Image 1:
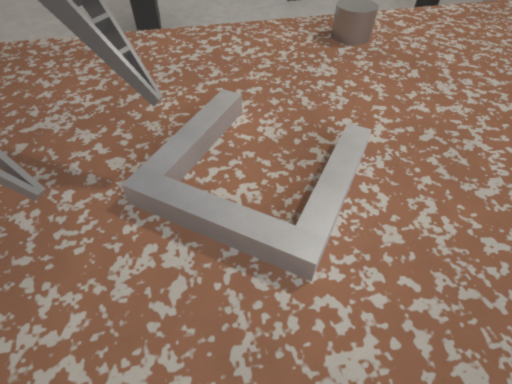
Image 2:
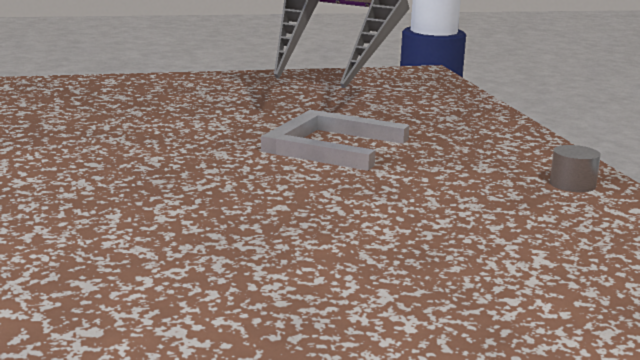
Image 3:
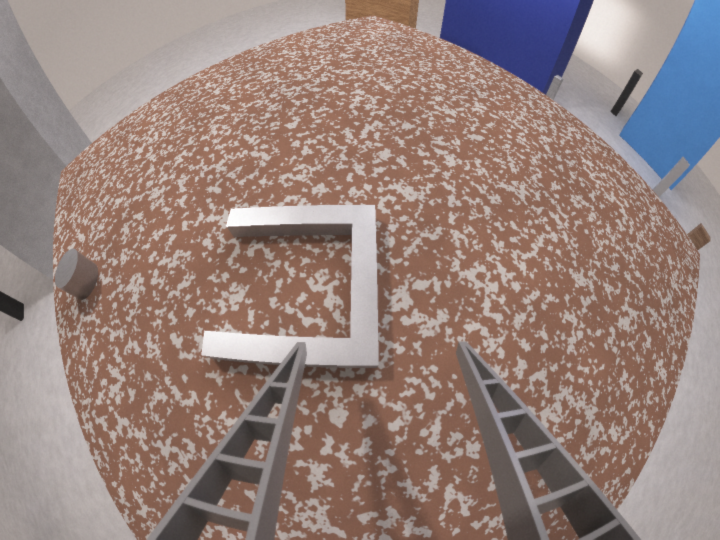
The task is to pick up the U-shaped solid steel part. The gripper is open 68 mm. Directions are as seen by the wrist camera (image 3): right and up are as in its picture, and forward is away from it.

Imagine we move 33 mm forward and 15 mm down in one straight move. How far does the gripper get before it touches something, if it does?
About 28 mm
